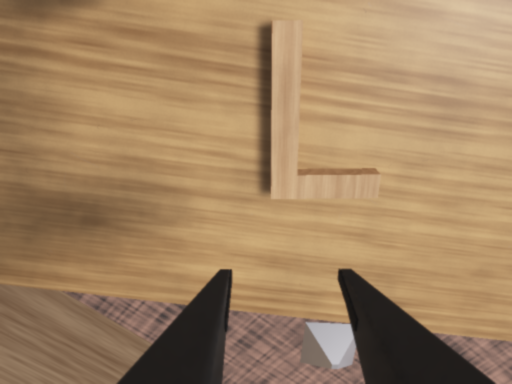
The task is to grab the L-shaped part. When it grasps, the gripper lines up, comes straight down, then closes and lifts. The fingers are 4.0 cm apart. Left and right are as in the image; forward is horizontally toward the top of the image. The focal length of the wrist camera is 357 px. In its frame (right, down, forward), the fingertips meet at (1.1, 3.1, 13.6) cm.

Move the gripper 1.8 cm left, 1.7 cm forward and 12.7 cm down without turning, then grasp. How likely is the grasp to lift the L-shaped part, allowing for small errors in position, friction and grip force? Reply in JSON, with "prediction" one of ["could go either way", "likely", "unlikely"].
{"prediction": "unlikely"}

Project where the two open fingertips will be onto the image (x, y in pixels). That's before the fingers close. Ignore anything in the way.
(218, 139) and (276, 139)

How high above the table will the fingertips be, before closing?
0.9 cm

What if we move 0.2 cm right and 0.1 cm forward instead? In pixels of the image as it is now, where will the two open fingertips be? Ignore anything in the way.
(236, 272) and (342, 272)

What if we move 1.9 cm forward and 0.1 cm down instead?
(231, 228) and (341, 227)
